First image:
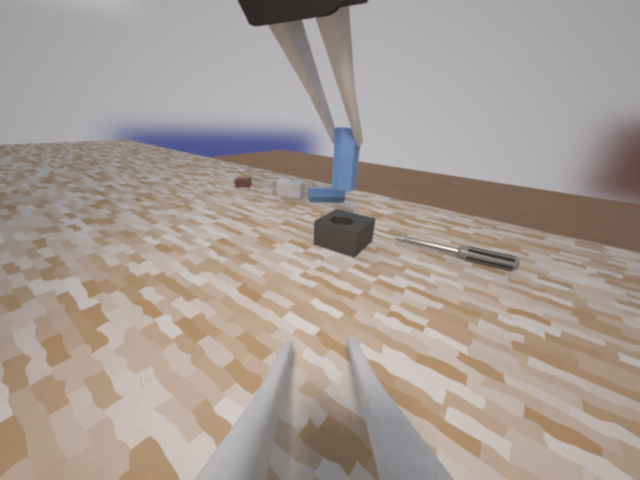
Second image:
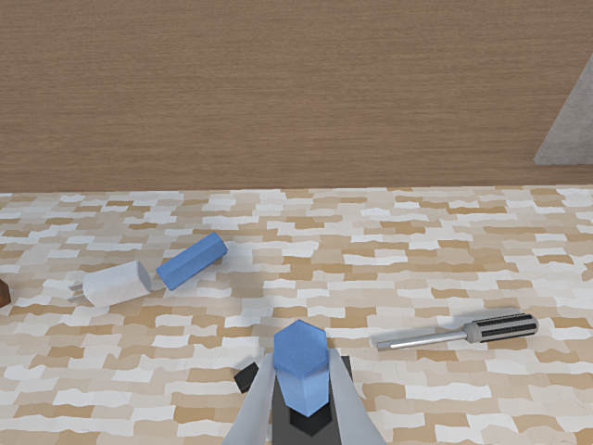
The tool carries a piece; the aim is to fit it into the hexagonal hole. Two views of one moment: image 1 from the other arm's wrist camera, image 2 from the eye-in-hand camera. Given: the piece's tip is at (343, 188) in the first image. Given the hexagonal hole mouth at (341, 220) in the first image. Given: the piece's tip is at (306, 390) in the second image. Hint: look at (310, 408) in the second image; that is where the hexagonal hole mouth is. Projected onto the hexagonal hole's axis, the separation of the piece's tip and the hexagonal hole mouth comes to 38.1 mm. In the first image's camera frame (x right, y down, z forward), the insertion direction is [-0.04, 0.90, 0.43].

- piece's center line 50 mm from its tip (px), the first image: (347, 142)
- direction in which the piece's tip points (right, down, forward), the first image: [-0.04, 0.90, 0.43]
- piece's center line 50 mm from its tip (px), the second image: (302, 359)
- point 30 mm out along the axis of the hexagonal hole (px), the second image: (308, 394)
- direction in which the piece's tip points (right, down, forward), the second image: [0.05, 0.66, 0.75]
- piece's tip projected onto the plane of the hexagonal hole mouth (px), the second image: (308, 408)
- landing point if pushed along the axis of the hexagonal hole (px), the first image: (341, 219)

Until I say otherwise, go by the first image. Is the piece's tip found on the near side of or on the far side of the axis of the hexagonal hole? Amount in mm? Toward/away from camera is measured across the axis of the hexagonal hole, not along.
0 mm

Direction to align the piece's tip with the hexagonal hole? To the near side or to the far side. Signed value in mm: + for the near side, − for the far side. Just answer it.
0

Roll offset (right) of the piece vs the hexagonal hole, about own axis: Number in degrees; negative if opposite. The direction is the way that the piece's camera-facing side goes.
0.0
